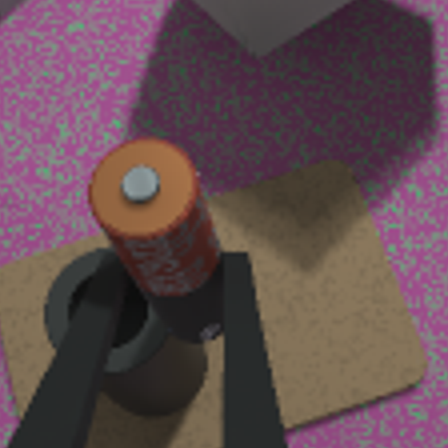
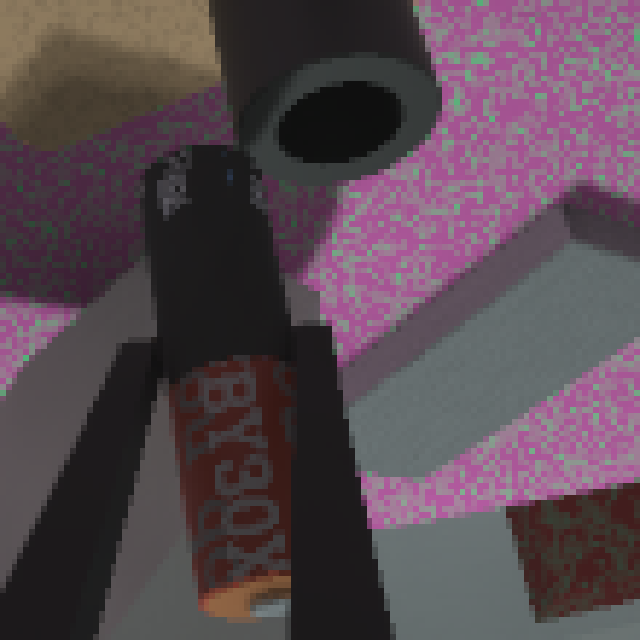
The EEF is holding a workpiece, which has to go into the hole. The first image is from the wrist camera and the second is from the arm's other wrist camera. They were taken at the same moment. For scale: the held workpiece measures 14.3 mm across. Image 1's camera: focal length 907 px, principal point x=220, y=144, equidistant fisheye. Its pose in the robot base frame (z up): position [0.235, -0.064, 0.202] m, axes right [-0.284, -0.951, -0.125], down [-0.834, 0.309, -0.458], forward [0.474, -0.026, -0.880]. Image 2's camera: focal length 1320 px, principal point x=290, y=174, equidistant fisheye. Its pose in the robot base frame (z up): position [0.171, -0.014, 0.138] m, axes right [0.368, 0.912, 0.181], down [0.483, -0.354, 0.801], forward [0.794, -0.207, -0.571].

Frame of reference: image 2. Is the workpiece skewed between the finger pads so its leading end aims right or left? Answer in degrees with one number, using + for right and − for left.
-6

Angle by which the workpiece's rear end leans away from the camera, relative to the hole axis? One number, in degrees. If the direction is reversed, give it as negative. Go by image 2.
0

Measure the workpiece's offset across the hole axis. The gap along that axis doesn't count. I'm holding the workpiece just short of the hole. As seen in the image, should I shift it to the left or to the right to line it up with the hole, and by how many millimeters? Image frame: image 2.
To the right, 17.4 mm

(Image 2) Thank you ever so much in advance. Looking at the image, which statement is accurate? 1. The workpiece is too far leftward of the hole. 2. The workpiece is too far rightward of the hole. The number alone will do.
1

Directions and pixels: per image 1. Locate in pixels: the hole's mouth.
x=108, y=309

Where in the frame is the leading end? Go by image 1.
x=197, y=305

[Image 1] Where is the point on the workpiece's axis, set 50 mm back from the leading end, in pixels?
x=141, y=186

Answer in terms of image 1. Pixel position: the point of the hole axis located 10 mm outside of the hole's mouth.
x=94, y=292

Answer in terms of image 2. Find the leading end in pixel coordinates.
x=199, y=180

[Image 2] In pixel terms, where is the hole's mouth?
x=340, y=124

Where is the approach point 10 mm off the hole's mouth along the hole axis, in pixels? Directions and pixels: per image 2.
x=358, y=193

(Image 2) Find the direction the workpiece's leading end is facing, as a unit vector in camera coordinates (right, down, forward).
[-0.18, -0.80, 0.57]

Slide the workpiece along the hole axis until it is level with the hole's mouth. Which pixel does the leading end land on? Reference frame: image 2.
x=193, y=148

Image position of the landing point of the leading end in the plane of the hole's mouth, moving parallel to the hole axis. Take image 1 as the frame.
x=201, y=312
